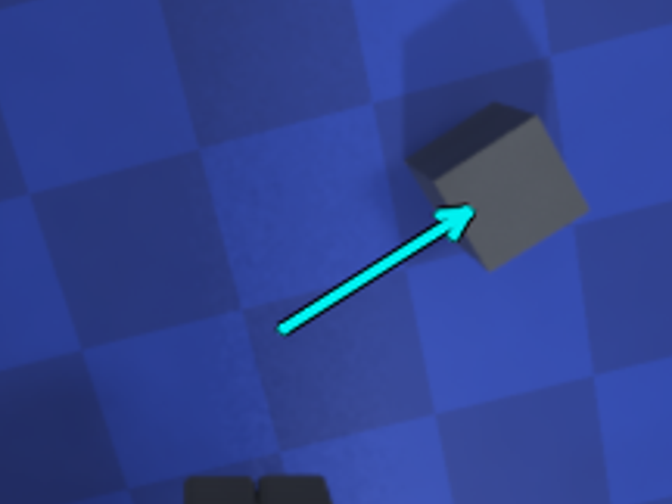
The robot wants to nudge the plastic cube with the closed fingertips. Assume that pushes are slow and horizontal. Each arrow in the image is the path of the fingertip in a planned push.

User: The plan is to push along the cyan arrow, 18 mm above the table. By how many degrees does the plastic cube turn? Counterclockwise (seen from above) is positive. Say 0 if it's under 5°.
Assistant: 0
